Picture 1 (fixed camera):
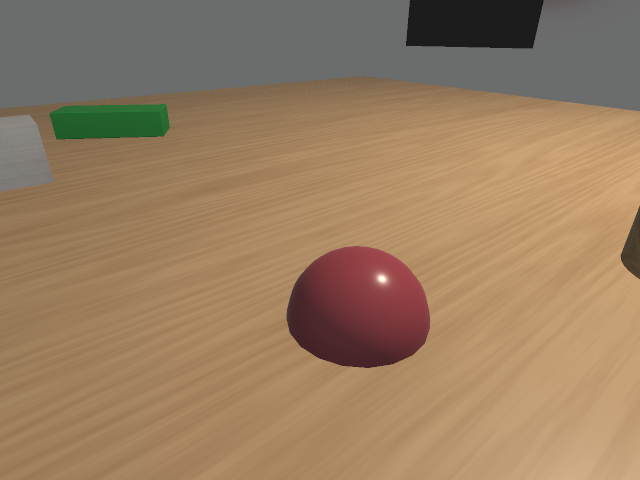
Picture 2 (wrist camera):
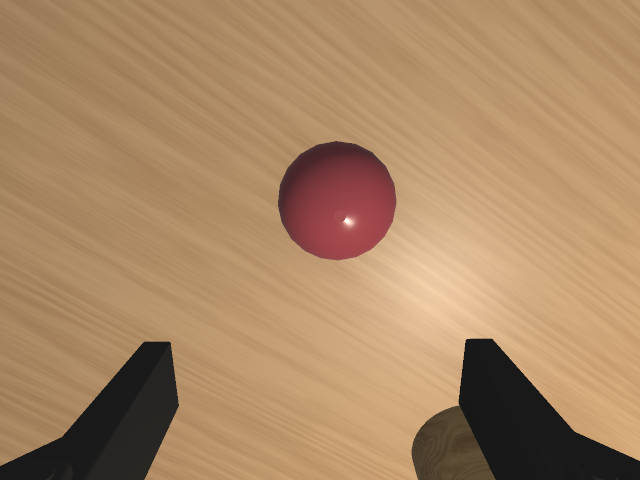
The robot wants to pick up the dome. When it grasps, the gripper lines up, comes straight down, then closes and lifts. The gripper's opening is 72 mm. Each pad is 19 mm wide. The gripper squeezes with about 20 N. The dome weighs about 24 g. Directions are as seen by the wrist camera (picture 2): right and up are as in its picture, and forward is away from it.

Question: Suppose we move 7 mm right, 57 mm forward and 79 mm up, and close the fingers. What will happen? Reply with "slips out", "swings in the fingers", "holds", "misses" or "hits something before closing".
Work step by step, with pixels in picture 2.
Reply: Open fingertips: [245, 124] and [430, 123]
Their height above the table: 18 mm
Way in: clear.
Between the pads: nothing. They close 5 mm to the side of it.
Answer: misses

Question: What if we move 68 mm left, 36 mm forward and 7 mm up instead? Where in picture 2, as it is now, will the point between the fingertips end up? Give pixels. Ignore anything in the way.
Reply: [117, 318]

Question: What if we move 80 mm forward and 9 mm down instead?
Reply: [319, 335]
